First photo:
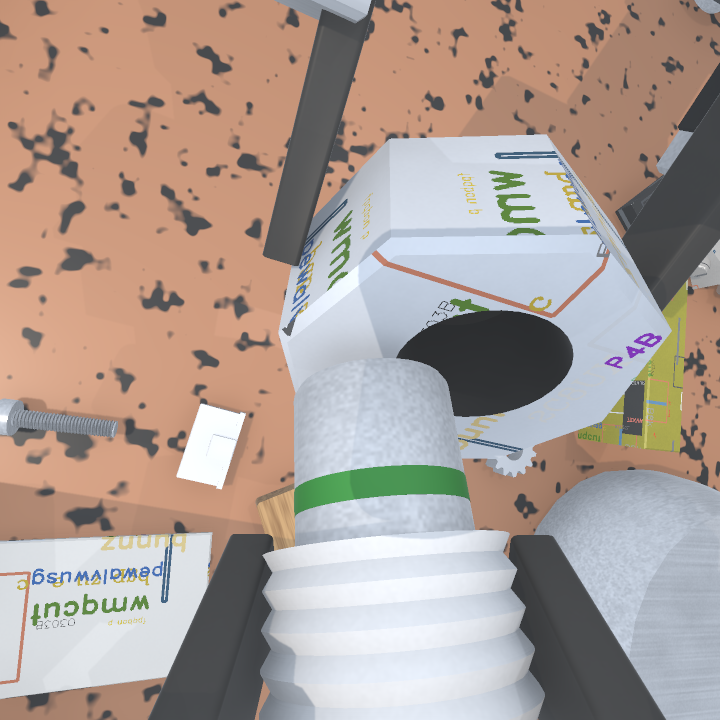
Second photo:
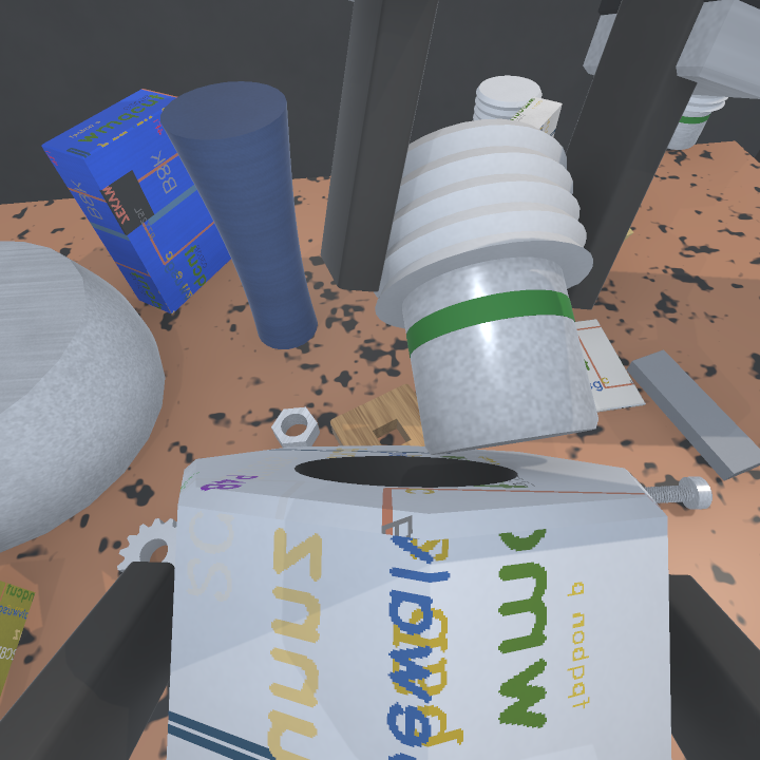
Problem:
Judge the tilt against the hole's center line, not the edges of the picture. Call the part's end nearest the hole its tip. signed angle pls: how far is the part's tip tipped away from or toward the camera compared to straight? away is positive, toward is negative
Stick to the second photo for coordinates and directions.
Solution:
-6°
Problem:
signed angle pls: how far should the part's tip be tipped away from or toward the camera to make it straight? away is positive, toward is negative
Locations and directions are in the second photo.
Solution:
+6°
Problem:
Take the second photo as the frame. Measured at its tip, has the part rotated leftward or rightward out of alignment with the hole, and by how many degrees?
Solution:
Rightward, 11°
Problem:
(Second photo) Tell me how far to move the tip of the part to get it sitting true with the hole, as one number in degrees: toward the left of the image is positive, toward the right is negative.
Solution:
11°
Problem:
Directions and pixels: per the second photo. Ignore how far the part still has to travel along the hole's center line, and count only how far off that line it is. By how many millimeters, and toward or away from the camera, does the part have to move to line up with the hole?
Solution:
12.0 mm toward the camera.
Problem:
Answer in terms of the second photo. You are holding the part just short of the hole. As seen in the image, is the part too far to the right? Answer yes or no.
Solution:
Yes
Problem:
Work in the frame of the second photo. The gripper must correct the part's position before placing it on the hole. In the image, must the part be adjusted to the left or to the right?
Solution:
To the left
